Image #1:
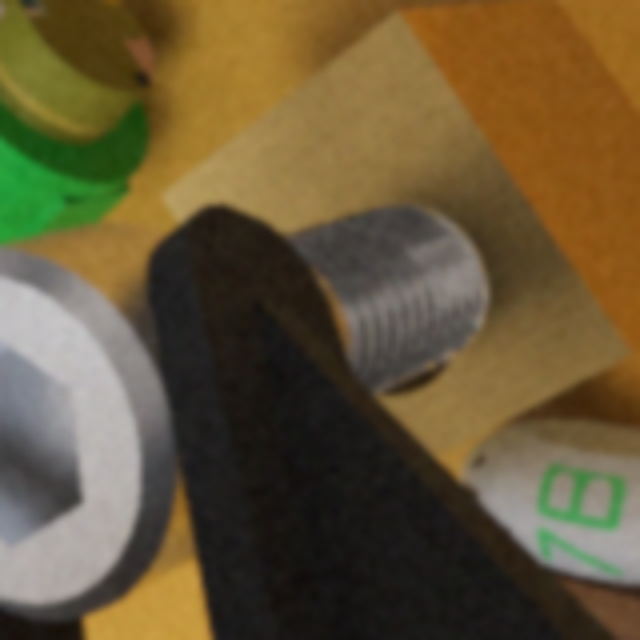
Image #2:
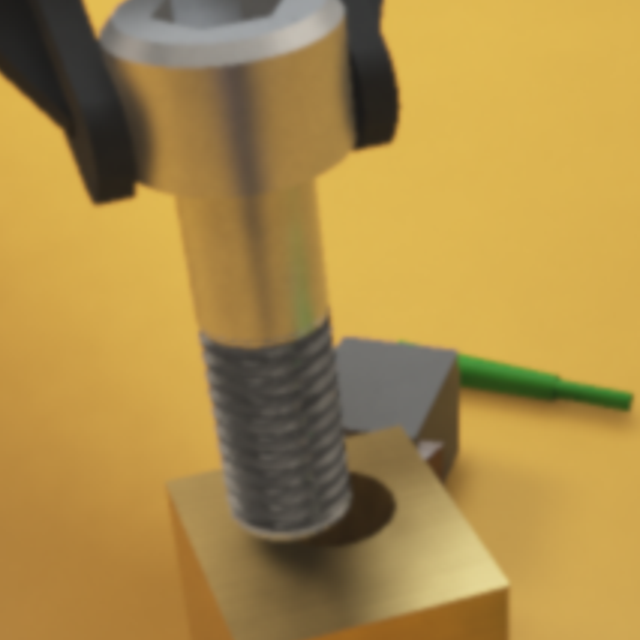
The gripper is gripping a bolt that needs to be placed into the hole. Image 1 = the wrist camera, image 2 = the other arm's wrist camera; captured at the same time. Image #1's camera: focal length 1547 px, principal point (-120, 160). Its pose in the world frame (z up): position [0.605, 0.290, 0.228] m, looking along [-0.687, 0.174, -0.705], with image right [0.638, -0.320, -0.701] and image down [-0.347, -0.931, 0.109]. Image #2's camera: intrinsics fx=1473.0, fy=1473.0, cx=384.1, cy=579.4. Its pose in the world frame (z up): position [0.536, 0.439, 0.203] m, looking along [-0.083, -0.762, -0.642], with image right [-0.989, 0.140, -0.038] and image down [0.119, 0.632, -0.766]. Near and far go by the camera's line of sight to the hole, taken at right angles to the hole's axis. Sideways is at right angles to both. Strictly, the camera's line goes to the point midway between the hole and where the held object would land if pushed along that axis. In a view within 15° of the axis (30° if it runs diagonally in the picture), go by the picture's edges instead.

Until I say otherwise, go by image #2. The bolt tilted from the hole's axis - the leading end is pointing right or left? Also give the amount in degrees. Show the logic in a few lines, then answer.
Leading end at (290, 504)
50 mm back along its center line: (236, 124)
If it were straight, that would be at (252, 124)
The difference has a component of 16.4 px left
At about 9.53 px/mm, that's 16.4 / 9.53 = 1.7 mm
Its rear end leans asin(1.7 / 50) = 2° that way, so its leading end points right
So: right, 2 degrees

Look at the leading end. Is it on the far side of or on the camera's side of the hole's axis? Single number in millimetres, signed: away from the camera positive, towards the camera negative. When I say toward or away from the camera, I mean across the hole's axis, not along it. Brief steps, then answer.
Image #2: leading end at (290, 504), hole at (333, 507)
Image #1: leading end at (408, 284), hole at (378, 313)
Let g be the gap along the axis, d the offset away from image #2's camera, and s the offset to the right in image #2
s ≈ -5.4 mm
In image #2 it looks 0.8 mm out along the axis: 0.8 g + 0.6 d + 0.01 s = 0.8
In image #1 it looks -1.6 mm across the axis (down is positive): 1.0 d - 0.09 s = -1.6
Solving: g = 2.6 mm, d = -2.1 mm
So: -2.1

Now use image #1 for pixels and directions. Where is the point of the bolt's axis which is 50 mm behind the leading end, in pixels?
(108, 398)

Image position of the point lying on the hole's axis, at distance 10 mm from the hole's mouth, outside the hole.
(328, 332)

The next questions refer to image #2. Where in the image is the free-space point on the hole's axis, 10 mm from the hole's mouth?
(328, 443)

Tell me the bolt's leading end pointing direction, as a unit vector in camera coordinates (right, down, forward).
[0.07, 0.77, 0.64]

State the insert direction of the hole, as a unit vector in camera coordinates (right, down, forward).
[0.04, 0.77, 0.64]

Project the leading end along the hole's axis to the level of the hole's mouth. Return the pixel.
(292, 521)

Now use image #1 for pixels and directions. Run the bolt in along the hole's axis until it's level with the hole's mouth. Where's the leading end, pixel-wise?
(421, 279)

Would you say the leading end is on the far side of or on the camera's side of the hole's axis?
camera's side
